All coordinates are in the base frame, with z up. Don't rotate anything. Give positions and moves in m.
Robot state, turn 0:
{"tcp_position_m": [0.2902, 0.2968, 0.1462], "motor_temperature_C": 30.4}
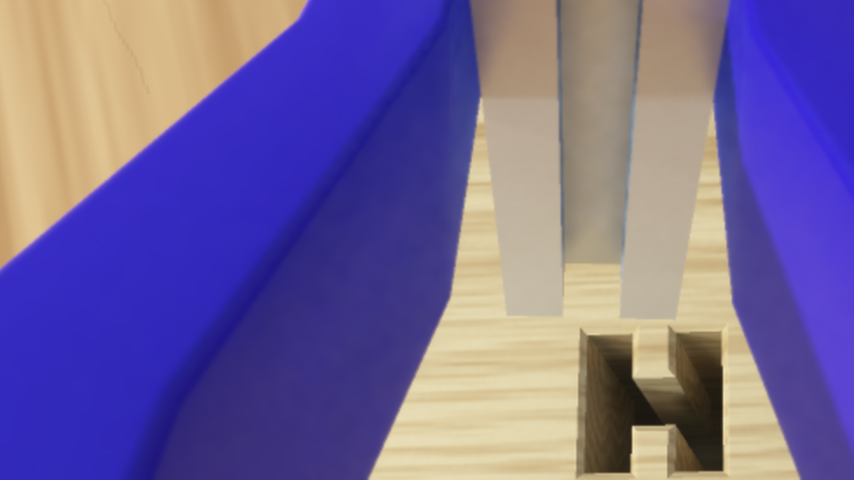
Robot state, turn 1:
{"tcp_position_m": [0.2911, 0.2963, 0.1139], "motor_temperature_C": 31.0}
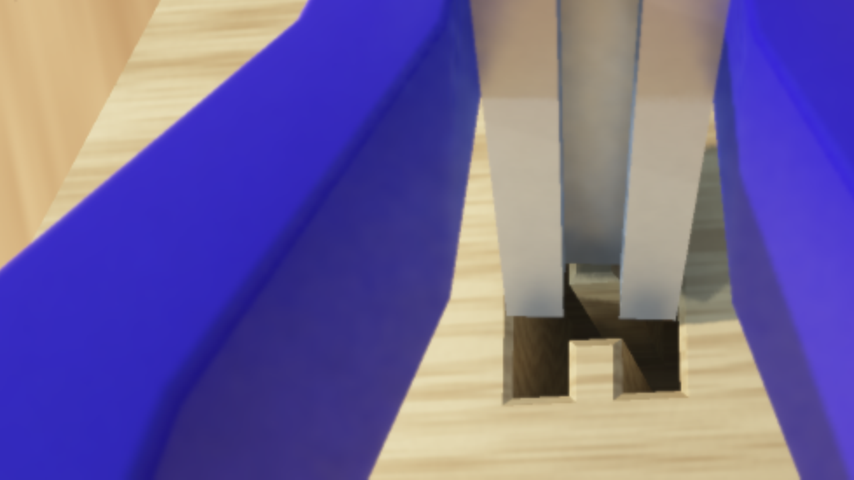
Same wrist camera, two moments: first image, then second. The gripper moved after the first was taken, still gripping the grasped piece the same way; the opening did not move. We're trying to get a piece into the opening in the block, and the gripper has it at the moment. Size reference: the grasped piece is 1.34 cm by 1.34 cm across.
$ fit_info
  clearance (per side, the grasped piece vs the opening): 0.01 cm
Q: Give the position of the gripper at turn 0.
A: [0.2902, 0.2968, 0.1462]
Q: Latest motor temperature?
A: 31.0 C
